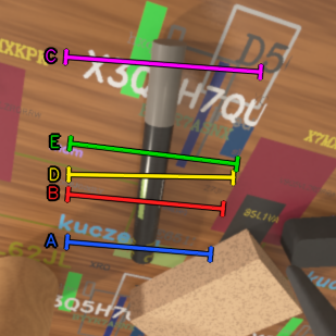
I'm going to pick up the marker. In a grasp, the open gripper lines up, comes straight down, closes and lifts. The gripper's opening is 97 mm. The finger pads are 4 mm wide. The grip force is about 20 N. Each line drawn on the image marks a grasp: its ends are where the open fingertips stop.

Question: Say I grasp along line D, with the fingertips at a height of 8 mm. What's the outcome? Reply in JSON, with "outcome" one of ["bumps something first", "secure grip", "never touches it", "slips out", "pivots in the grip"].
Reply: {"outcome": "secure grip"}
